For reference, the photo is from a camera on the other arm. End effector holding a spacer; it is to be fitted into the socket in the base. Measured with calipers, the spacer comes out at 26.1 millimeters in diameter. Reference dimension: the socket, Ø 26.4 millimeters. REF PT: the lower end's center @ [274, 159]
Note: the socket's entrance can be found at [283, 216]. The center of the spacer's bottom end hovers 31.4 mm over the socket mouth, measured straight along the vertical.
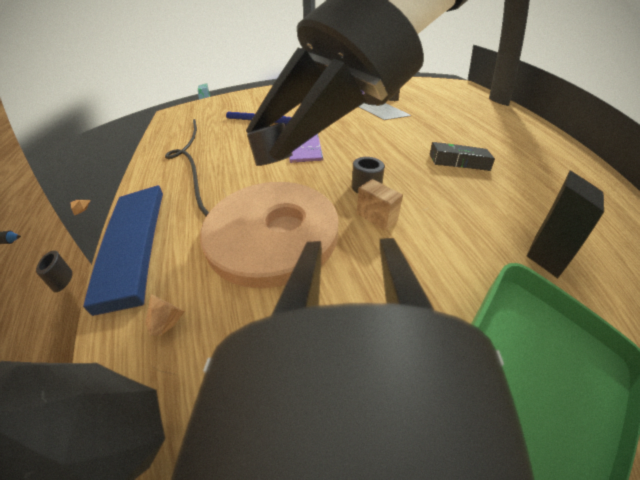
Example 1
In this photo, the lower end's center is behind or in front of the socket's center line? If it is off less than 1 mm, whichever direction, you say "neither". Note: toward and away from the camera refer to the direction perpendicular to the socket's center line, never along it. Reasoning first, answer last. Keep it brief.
Lower end at [274, 159], socket at [283, 216]
Gap along the axis ≈ 31.4 mm
Pushed straight in, it lands at [279, 196]
Its miss has a component of 20.3 px away from the viewer
Scale that way ≈ 0.86 px/mm
Offset = 20.3 / 0.86 = 23.6 mm
Final answer: Behind
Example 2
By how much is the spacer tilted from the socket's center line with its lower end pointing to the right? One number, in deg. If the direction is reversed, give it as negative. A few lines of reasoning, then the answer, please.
Lower end at [274, 159]
20 mm back along its center line: [266, 131]
If it were straight, that would be at [271, 133]
The difference has a component of 4.7 px to the left
At about 1.54 px/mm, that's 4.7 / 1.54 = 3.1 mm
Its tail end leans asin(3.1 / 20) = 9° that way, so its lower end points to the right
Final answer: +9
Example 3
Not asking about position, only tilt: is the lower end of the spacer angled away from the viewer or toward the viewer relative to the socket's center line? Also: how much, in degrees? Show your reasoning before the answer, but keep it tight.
If it were straight, the spacer would be seen about 62° from end-on
It's seen about 82° from end-on
Its tail end leans 82 - 62 = 20° away from the viewer, so its lower end points toward the viewer
Final answer: 20° toward
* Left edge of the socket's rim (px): [264, 219]
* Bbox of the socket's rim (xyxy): [264, 204, 302, 229]
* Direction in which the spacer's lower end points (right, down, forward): [0.23, 0.86, 0.45]
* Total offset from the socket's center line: 23.7 mm
